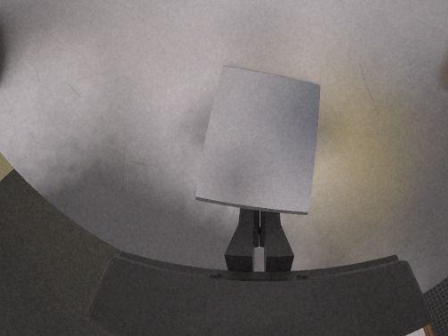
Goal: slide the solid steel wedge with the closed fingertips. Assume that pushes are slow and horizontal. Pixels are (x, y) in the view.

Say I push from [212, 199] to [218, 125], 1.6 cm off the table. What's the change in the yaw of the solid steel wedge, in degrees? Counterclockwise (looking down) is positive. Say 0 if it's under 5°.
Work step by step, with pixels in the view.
In the view, it goes mostly up.
The center of mass is at [260, 143].
The push's line passes left of the center of mass.
Pushing up, left of the center of mass, turns it clockwise.
Answer: -56
